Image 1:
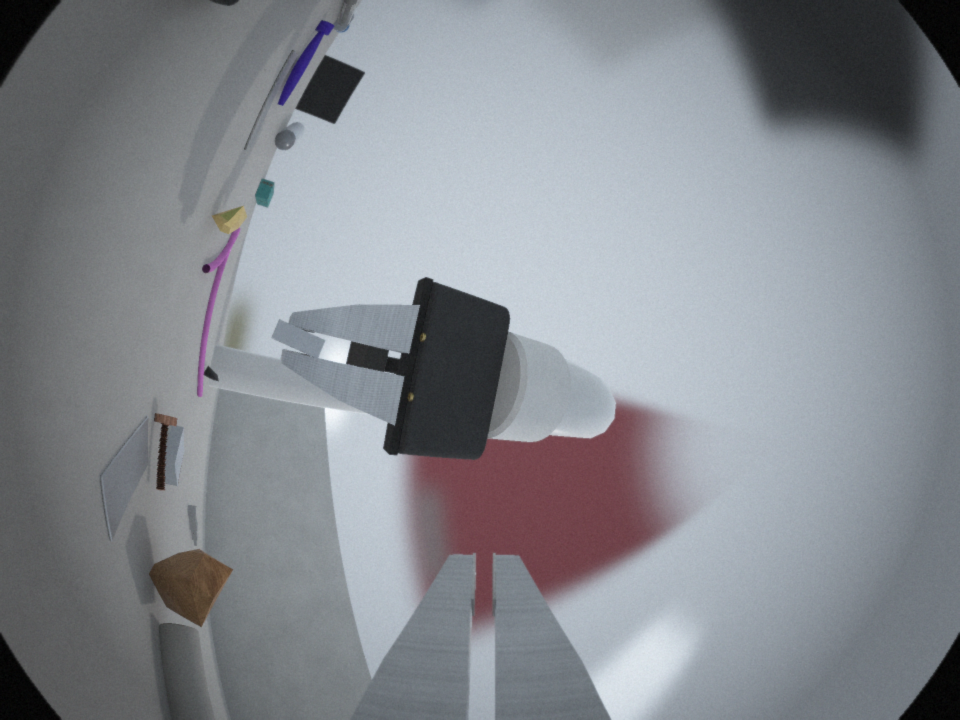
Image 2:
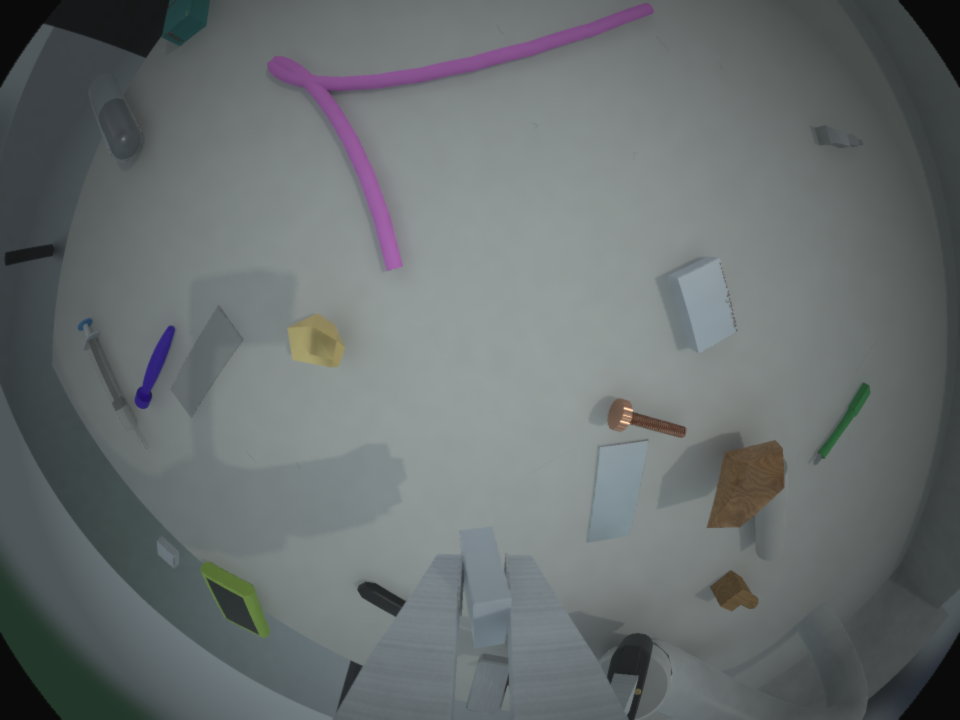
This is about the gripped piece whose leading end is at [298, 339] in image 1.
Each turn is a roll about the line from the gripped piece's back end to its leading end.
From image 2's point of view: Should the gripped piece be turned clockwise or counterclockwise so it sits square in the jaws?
clockwise

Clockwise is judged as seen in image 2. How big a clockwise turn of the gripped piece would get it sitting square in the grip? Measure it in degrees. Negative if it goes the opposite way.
11

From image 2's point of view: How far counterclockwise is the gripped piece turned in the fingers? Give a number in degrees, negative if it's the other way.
11

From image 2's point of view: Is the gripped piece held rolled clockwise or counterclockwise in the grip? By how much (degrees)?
counterclockwise, 11°
